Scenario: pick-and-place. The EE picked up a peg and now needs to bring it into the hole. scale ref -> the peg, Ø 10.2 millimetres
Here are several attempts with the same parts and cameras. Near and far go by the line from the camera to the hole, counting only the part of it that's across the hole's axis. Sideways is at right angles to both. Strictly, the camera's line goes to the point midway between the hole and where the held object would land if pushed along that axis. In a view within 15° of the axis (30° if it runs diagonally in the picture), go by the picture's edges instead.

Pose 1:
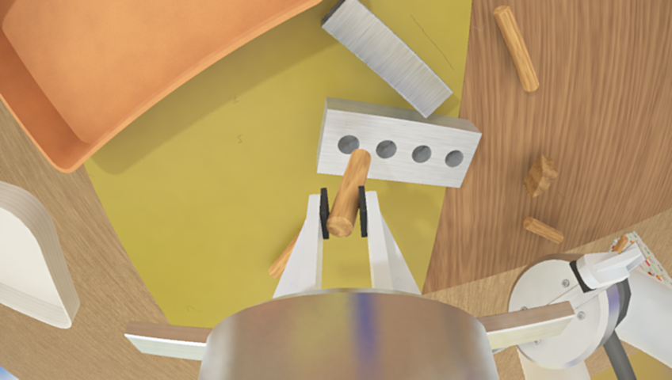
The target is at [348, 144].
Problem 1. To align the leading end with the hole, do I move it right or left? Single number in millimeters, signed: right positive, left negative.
-4.8
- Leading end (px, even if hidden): [361, 156]
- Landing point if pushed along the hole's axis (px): [357, 143]

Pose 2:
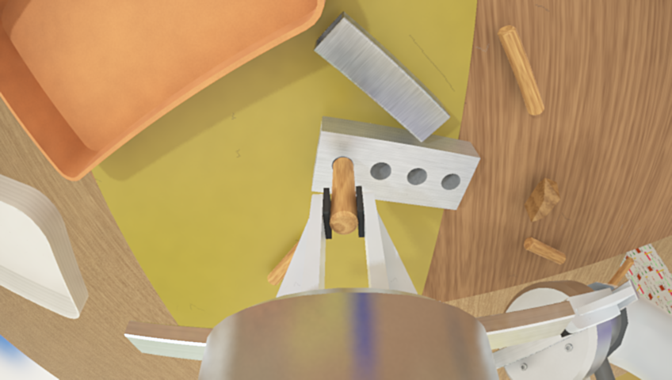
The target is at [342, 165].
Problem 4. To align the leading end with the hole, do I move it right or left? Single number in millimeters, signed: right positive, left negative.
-0.3
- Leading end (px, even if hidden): [343, 165]
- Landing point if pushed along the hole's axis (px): [343, 158]

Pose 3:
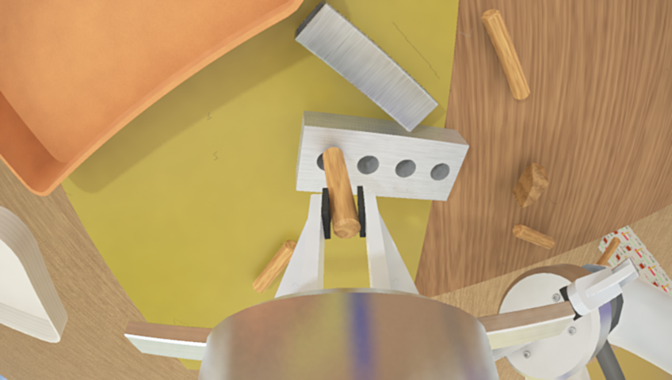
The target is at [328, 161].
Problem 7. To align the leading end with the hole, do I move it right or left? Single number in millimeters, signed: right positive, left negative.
-2.9
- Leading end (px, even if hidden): [333, 154]
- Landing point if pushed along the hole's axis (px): [332, 154]

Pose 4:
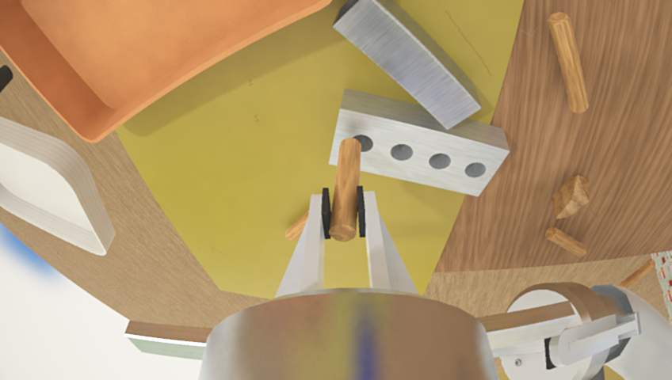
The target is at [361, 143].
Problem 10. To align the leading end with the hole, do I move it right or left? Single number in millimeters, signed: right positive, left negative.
5.2
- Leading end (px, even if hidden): [350, 144]
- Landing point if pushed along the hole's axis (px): [351, 137]

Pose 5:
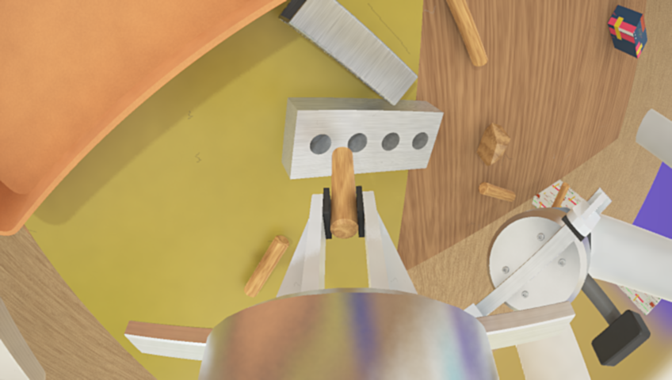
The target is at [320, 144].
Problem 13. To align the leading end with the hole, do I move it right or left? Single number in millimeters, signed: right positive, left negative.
-5.4
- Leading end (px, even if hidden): [342, 154]
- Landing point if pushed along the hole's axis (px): [335, 146]

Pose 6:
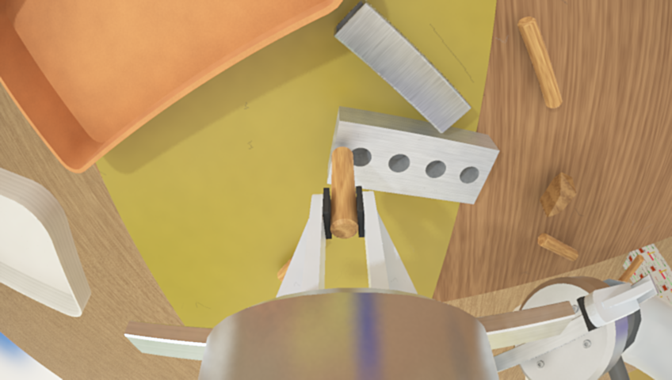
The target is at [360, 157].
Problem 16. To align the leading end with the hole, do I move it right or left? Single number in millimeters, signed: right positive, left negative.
8.8
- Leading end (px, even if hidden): [342, 154]
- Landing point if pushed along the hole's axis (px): [342, 150]

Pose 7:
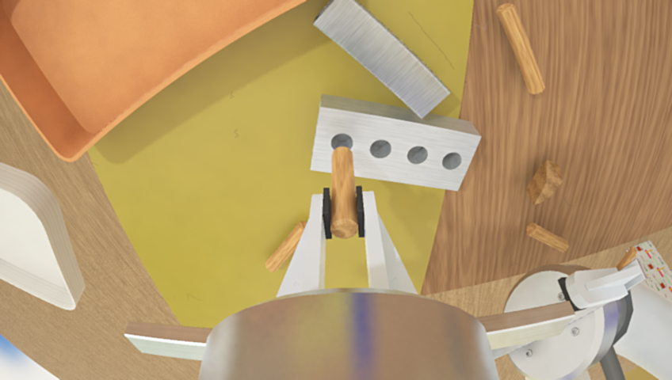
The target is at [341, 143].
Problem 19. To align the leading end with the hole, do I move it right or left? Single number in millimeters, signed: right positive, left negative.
0.0
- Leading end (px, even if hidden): [342, 154]
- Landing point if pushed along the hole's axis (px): [341, 143]

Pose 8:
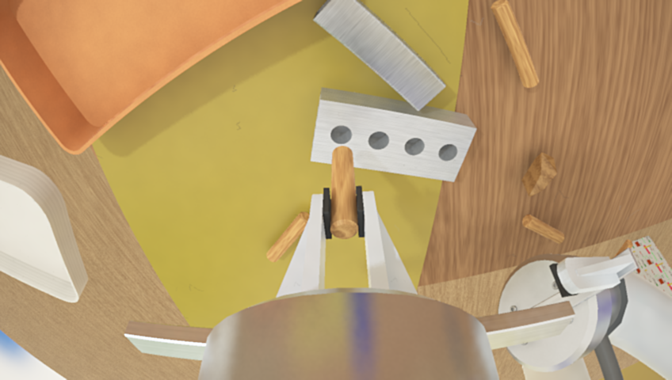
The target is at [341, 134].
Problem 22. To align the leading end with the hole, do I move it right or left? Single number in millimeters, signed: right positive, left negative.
-0.3
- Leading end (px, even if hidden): [342, 153]
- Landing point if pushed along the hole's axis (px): [341, 134]
